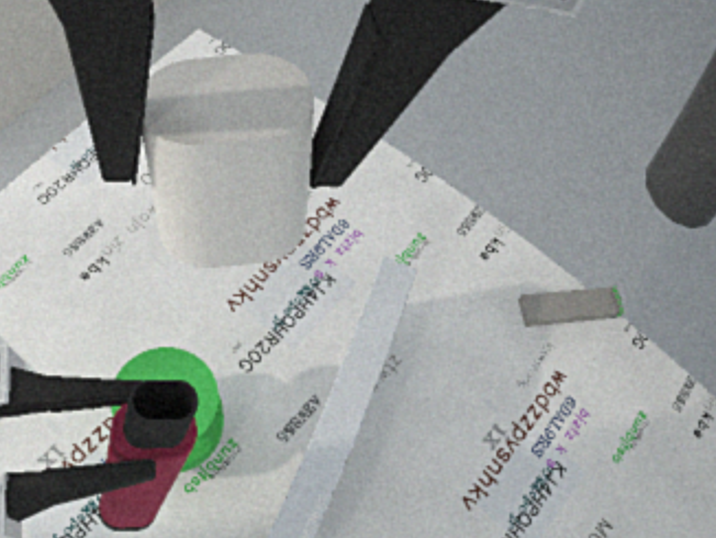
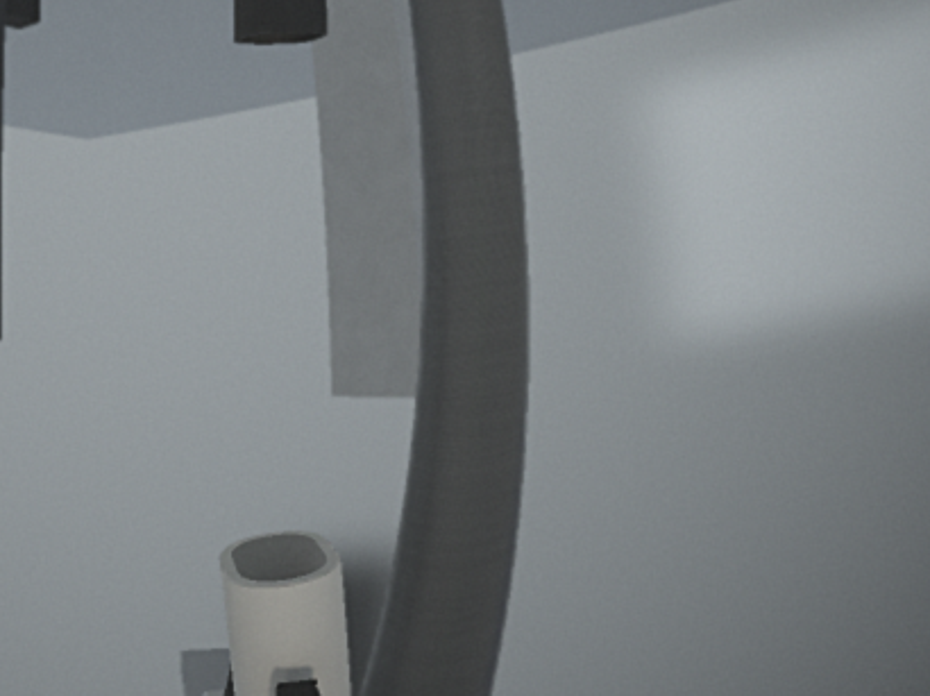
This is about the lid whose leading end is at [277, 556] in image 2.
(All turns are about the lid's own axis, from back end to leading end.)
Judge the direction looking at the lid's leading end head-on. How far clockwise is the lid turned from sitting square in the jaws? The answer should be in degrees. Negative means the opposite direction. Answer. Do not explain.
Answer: -0.6
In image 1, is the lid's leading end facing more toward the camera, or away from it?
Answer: Away
